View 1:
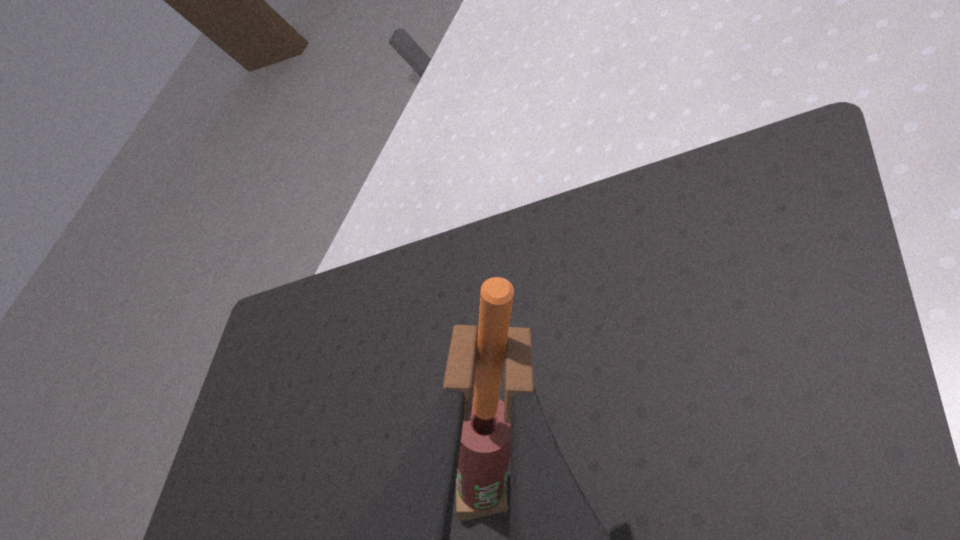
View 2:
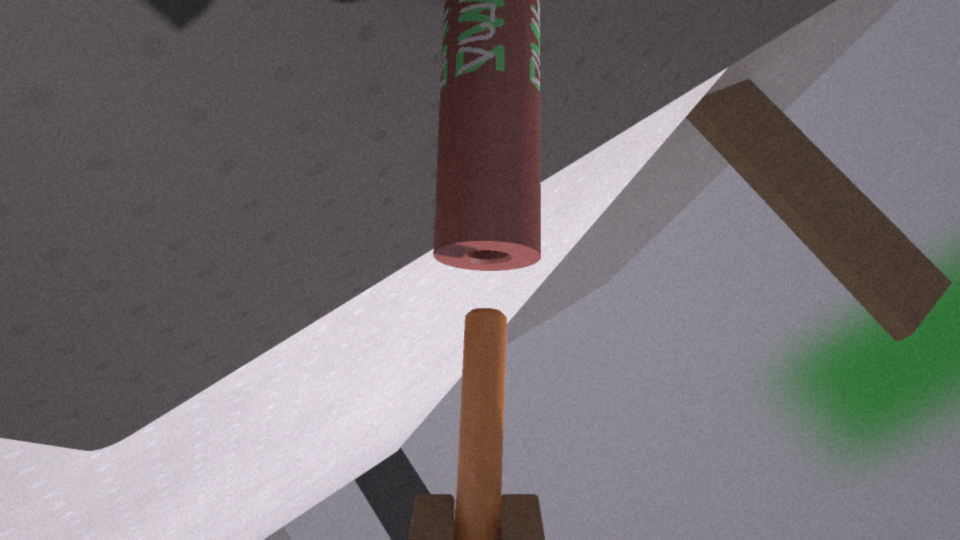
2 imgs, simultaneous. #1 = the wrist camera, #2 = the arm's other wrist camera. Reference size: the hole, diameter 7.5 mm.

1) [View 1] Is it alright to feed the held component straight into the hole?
Yes. It's lined up and straight, so push it straight in.
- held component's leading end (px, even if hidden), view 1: (485,409)
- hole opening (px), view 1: (484,423)
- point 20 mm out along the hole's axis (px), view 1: (485,394)
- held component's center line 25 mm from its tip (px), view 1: (489,371)
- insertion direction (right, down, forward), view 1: [-0.01, 0.61, 0.79]
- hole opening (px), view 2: (487,257)
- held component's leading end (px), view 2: (486,311)
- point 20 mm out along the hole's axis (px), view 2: (484,373)
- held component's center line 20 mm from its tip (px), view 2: (481,432)
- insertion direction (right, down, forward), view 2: [0.02, -0.97, 0.26]
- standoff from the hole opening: 9.5 mm
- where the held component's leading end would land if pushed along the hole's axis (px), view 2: (487,257)
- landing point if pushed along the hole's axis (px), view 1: (484,422)
